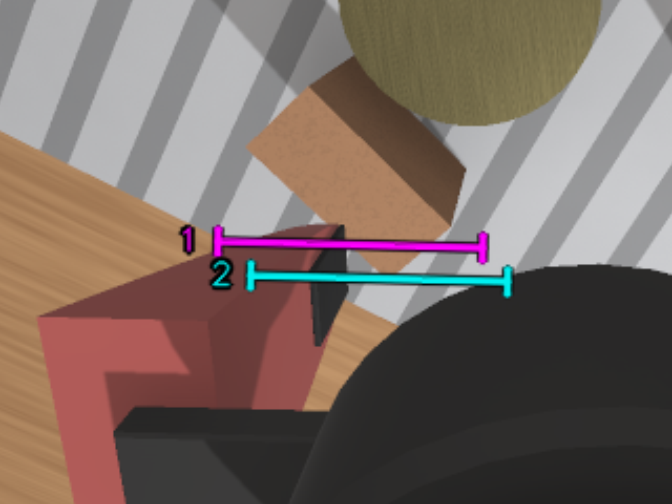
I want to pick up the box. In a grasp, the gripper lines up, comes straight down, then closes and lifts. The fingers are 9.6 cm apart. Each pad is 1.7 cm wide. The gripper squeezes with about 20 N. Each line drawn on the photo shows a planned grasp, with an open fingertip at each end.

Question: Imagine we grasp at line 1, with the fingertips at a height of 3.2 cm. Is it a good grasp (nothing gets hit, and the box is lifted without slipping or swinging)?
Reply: No
